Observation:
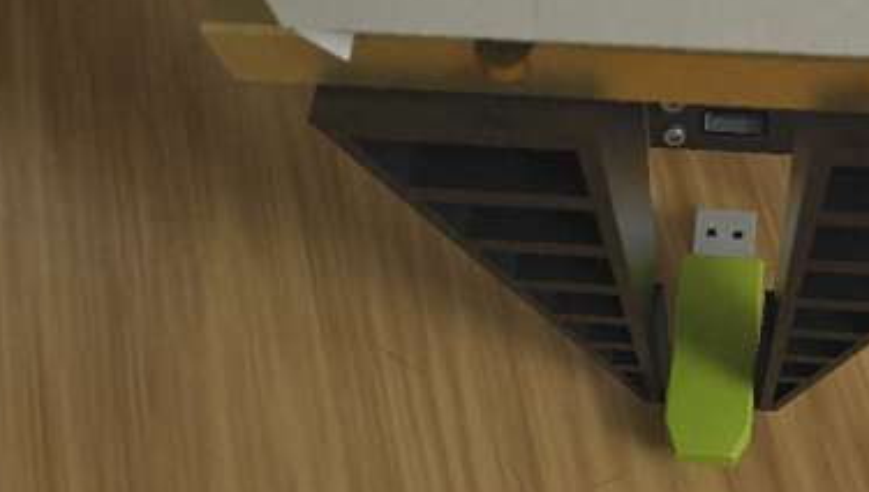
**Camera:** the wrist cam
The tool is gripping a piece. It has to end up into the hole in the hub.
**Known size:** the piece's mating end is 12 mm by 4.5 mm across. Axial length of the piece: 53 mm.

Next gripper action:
It's lined up and straight, so push it straight in.
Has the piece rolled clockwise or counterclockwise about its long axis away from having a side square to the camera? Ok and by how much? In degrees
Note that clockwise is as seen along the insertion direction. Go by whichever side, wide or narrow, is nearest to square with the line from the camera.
Counterclockwise, 2°
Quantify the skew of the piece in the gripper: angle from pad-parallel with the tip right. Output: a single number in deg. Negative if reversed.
0
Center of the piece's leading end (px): (726,216)
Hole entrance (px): (734,122)
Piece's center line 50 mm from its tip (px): (705,447)
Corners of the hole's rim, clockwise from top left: (704,111), (765,114), (763,133), (704,130)
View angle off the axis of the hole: 47°
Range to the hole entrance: 17.8 cm
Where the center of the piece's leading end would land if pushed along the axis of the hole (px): (735,123)
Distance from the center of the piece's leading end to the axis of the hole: 0.2 mm
